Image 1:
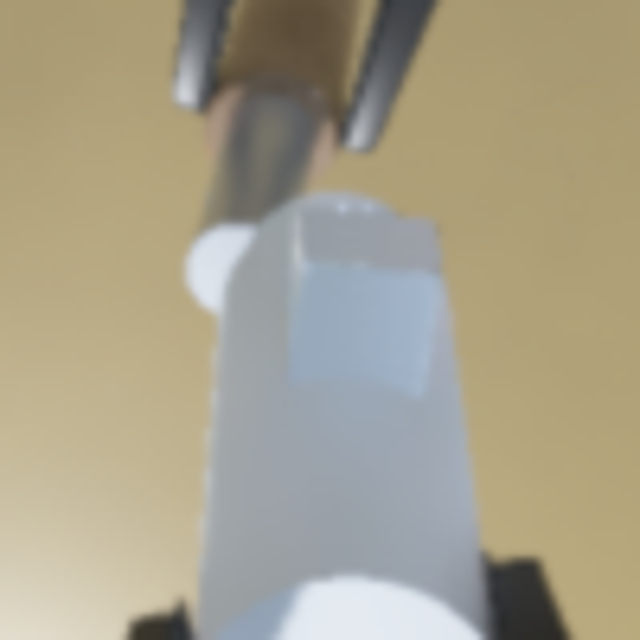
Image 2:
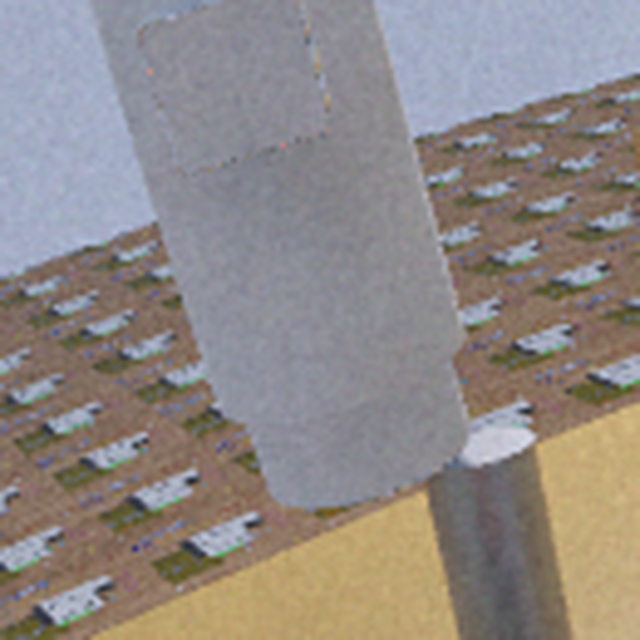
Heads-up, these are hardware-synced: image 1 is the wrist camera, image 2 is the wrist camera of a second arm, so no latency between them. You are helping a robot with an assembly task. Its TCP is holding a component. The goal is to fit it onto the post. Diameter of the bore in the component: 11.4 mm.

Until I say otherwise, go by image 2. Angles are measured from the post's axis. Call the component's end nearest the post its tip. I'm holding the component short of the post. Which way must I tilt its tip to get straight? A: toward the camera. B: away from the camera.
A
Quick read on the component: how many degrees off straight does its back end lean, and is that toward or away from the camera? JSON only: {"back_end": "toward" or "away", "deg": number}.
{"back_end": "toward", "deg": 4.4}
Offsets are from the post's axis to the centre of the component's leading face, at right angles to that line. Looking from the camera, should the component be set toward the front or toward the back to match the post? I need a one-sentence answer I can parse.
It should be set toward the back.
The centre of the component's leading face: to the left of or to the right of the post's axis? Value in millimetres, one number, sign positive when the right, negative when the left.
-9.4
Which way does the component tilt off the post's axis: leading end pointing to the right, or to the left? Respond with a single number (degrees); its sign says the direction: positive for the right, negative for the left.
4.0
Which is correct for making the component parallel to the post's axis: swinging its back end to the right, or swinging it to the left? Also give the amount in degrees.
4.0° right
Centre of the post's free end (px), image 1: (239, 272)
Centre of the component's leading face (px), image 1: (333, 276)
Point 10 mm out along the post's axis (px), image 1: (228, 320)
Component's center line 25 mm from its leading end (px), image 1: (336, 391)
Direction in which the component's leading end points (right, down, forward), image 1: [-0.10, -0.51, 0.85]
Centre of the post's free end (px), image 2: (476, 447)
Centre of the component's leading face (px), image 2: (370, 461)
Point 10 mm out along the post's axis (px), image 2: (454, 340)
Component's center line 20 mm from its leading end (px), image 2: (305, 249)
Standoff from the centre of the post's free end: 1.4 mm
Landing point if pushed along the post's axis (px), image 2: (373, 476)
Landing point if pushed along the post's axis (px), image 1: (334, 270)
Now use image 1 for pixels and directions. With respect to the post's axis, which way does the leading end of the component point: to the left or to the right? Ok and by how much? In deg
3.8° left
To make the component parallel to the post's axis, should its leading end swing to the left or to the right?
Right
